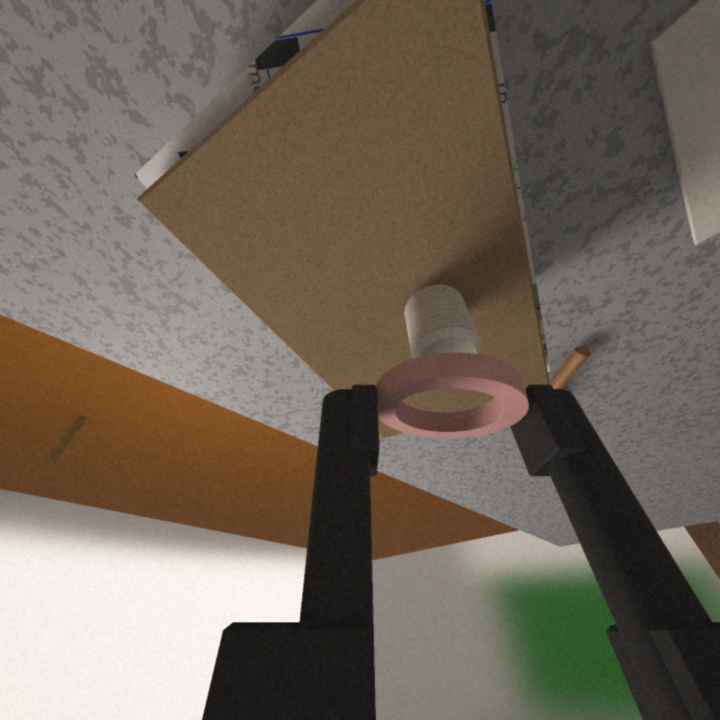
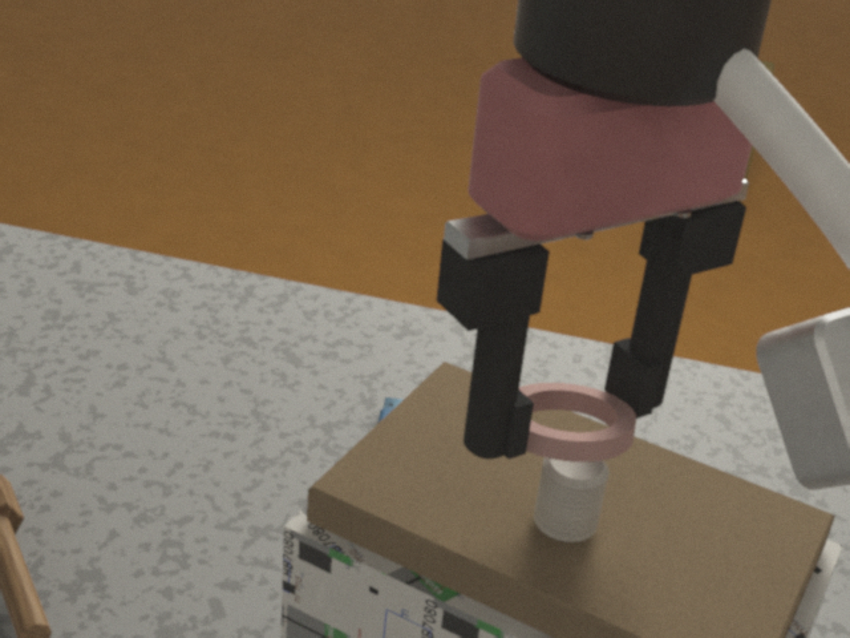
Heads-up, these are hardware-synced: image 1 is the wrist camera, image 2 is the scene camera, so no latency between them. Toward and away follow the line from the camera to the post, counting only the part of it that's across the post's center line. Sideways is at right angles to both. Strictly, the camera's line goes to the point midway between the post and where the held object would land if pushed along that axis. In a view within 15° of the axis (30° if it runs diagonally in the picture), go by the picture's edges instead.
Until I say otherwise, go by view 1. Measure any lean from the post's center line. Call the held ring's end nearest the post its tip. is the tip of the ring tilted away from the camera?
no
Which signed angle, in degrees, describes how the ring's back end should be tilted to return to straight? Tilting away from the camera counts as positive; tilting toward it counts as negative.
-7.7°
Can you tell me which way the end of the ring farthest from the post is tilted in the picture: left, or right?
Left
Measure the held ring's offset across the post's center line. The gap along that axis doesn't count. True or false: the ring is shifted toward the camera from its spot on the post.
False
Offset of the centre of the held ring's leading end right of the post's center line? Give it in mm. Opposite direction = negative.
-3.1
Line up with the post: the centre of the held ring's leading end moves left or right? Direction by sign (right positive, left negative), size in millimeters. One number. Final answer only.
3.1
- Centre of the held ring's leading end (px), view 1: x=445, y=391
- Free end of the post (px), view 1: x=447, y=358
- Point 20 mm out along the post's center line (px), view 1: x=463, y=415
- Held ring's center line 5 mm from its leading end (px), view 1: x=446, y=406
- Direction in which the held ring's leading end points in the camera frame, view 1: [0.09, -0.83, 0.55]
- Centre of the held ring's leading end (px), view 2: x=566, y=430
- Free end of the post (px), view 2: x=576, y=462
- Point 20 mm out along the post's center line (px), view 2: x=587, y=410
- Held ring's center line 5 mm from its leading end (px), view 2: x=567, y=416
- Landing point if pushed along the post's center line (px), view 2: x=563, y=447
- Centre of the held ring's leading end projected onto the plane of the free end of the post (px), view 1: x=441, y=375
